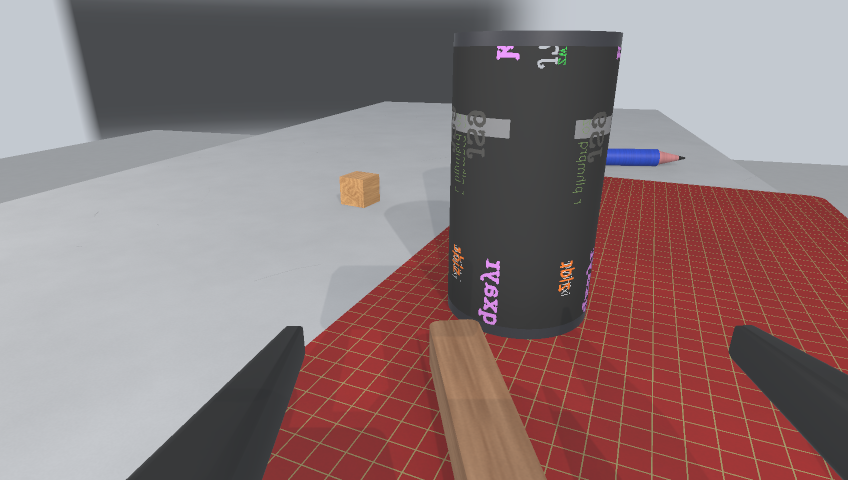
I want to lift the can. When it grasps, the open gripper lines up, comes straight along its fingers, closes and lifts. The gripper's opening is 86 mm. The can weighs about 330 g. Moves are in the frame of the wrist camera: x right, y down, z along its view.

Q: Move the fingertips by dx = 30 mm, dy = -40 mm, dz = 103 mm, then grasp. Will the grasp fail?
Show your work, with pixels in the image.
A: Open fingertips: [438, 191] and [647, 191]
Their height above the table: 62 mm
Way in: clear.
The fingers overlap it by 13 mm from their tips.
They meet a corner or a slope.
That's too steep for friction to hold.
Answer: Yes

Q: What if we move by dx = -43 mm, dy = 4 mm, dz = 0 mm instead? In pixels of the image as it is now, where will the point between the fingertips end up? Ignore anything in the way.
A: [304, 357]

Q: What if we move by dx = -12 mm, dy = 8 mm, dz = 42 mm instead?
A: [449, 338]

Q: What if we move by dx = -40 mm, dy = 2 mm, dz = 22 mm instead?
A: [338, 330]
